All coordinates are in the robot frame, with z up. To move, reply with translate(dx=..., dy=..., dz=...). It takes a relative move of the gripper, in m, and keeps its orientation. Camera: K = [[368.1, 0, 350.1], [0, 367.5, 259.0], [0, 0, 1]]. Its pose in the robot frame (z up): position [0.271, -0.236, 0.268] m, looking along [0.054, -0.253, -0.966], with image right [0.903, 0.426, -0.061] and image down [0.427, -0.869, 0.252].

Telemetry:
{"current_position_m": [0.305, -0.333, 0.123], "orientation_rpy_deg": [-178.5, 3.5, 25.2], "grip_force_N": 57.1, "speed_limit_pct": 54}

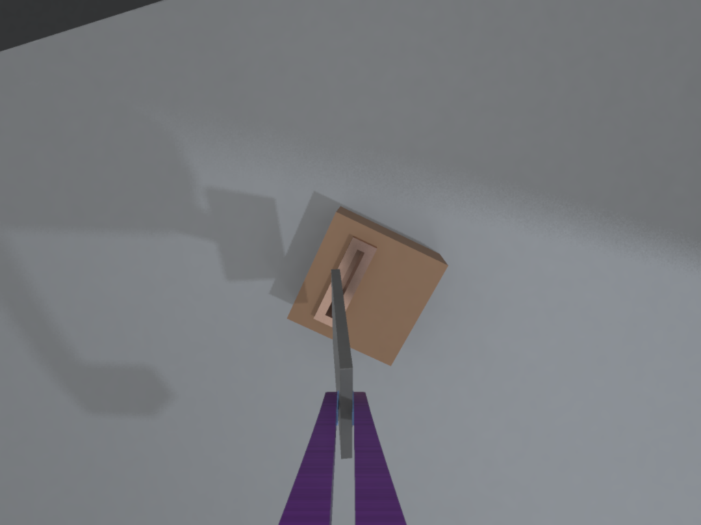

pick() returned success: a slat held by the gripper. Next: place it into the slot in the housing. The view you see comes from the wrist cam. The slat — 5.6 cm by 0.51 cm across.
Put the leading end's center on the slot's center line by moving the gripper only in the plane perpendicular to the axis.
translate(dx=0.001, dy=0.000, dz=0.000)
